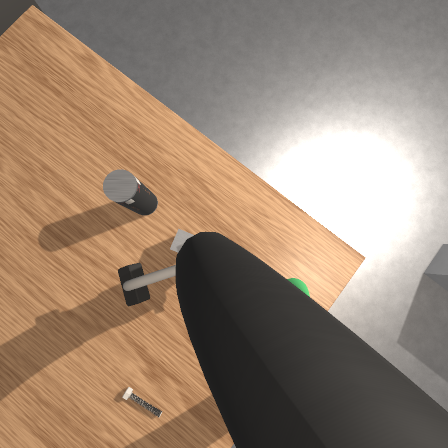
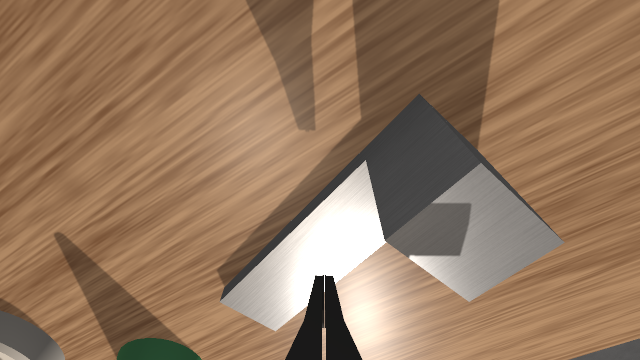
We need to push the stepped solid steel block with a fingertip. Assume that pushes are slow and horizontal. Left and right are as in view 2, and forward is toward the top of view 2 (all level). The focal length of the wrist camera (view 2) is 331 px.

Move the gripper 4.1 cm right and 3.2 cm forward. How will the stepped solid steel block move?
It slides along with almost no turn.

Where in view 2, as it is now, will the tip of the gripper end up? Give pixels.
(436, 222)

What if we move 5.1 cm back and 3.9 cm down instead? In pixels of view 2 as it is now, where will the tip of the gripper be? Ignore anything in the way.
(323, 292)
